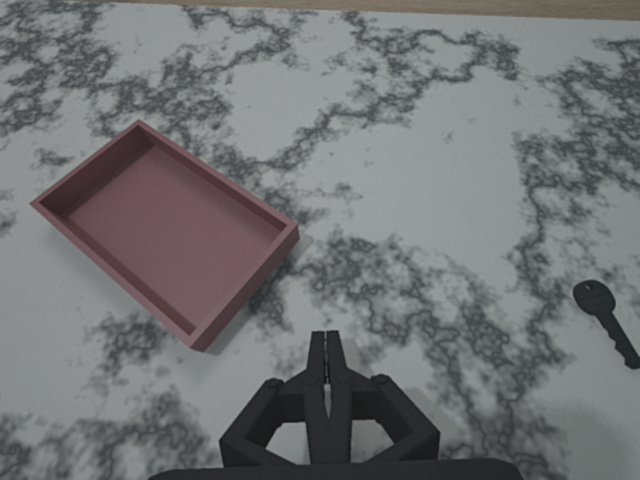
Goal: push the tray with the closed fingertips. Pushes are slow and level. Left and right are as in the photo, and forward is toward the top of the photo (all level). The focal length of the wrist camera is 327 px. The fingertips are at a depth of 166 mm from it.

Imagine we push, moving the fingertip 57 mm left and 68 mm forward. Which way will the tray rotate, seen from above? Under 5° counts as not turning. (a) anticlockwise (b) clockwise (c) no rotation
a

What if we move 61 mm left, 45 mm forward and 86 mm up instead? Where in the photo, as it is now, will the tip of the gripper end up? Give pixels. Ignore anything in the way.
(141, 166)

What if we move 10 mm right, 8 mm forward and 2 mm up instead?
(345, 325)

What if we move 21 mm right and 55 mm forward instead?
(360, 244)
